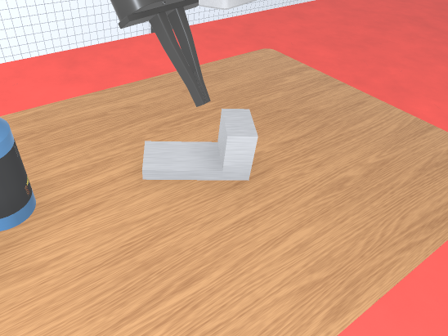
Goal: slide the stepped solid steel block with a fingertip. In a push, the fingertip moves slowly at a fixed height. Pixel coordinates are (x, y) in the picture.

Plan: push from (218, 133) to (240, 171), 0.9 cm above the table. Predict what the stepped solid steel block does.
It slides, and turns clockwise by about 45° (seen from above).
